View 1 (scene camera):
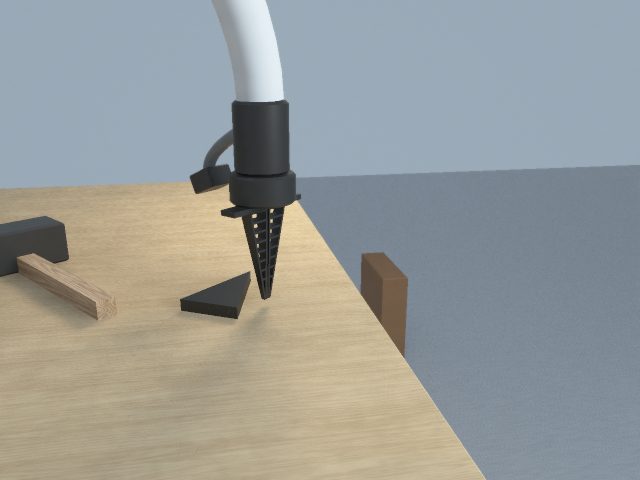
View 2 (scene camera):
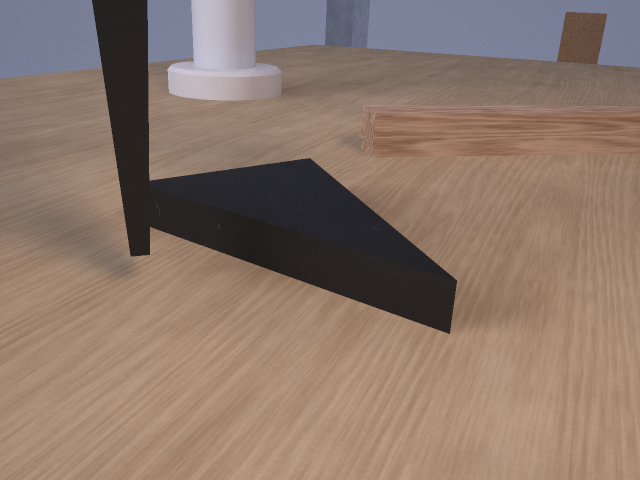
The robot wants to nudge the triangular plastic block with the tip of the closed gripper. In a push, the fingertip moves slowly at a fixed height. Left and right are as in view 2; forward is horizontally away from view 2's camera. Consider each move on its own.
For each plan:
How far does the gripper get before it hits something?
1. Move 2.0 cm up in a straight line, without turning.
All the way
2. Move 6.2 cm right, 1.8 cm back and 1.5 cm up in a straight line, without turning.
All the way
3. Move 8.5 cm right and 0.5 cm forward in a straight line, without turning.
About 3.6 cm
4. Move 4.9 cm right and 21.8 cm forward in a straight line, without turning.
About 2.4 cm
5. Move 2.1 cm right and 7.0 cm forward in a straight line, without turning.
About 2.4 cm
